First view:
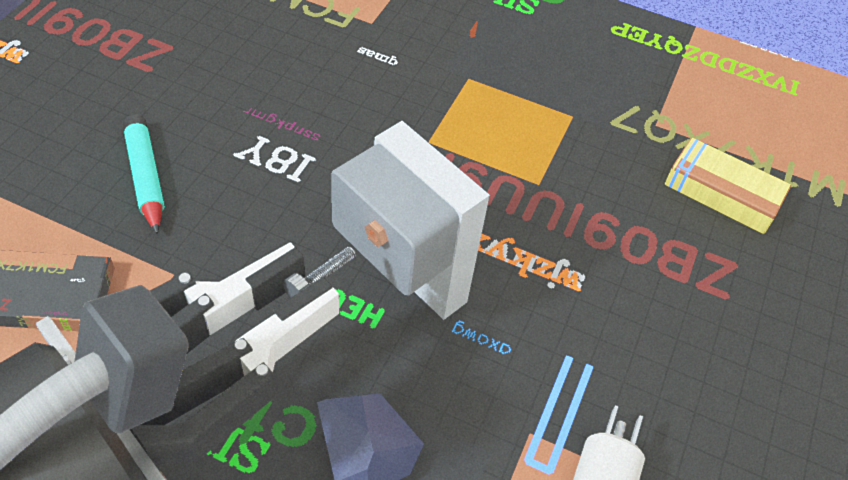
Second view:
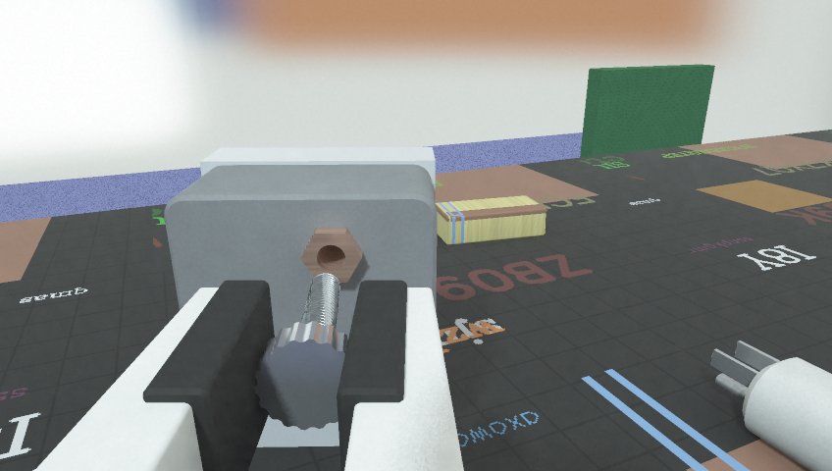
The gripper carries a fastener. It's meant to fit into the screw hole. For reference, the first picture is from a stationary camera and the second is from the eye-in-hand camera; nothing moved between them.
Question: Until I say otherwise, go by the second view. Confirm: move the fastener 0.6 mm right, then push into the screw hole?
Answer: Not yet. That move goes the wrong way. Swing the fastener's tail end 2° left and 4° farther from the camera, pivoting on its tip. Move the fastener 0.6 mm left. Then guide it straight in.
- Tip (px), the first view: (351, 251)
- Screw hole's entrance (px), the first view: (373, 235)
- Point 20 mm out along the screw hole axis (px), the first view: (340, 257)
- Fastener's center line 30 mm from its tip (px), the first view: (302, 286)
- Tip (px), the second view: (325, 286)
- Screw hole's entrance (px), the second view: (331, 258)
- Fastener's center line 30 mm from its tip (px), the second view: (310, 365)
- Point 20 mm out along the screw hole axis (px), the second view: (318, 299)
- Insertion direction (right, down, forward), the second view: [-0.02, -0.35, 0.94]
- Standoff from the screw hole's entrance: 14.0 mm
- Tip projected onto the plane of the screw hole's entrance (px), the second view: (333, 258)
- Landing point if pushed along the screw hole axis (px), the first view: (374, 236)
